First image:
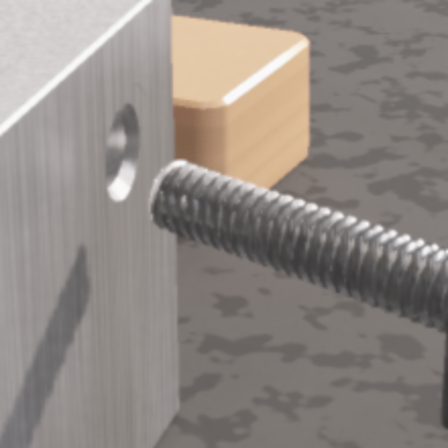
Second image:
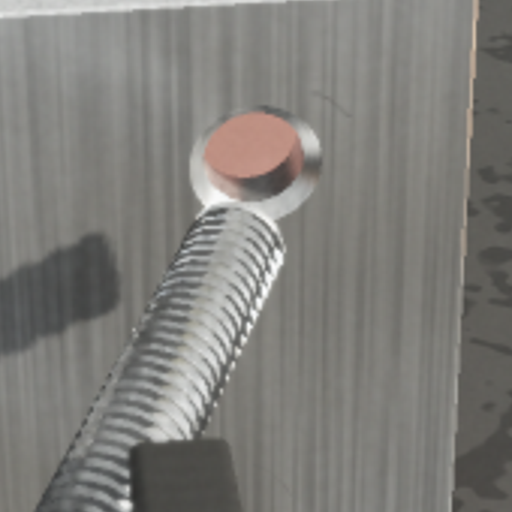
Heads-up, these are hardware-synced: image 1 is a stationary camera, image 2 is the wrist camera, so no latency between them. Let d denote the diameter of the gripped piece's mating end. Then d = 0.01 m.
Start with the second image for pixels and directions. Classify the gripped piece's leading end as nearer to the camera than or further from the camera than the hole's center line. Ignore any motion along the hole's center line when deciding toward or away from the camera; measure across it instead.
further
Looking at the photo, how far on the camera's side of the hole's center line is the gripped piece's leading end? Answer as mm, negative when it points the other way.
-3.6
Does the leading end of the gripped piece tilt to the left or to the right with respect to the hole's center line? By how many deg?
right, 21.3°
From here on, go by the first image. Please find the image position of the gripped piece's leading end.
(170, 194)
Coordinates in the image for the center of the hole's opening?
(123, 151)
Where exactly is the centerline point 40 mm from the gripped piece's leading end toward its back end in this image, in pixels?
(424, 283)
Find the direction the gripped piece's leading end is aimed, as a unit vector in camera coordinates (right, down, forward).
[-0.68, -0.23, 0.70]
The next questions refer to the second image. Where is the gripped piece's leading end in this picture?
(238, 241)
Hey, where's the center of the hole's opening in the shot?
(255, 165)
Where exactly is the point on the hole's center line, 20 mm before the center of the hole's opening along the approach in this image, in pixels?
(282, 265)
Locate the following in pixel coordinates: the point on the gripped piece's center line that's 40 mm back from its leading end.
(118, 478)
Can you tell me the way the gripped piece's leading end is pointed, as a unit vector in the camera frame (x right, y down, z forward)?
[0.33, -0.47, 0.82]
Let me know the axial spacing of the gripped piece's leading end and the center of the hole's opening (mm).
7.8 mm
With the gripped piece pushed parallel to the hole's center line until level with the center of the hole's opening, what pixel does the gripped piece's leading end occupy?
(229, 203)
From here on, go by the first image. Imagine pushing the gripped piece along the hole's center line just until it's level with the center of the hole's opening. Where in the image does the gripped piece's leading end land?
(117, 187)
